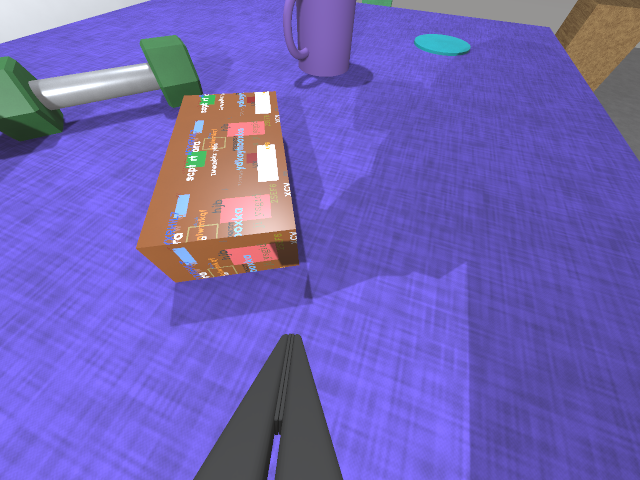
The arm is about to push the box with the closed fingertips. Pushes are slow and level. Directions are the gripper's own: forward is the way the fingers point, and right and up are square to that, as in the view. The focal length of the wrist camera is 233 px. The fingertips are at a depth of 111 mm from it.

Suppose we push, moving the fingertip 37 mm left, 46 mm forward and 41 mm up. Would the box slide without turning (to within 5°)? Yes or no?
Yes

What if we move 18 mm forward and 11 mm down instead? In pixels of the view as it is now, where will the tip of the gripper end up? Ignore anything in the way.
(294, 334)

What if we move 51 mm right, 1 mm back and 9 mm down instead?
(395, 357)
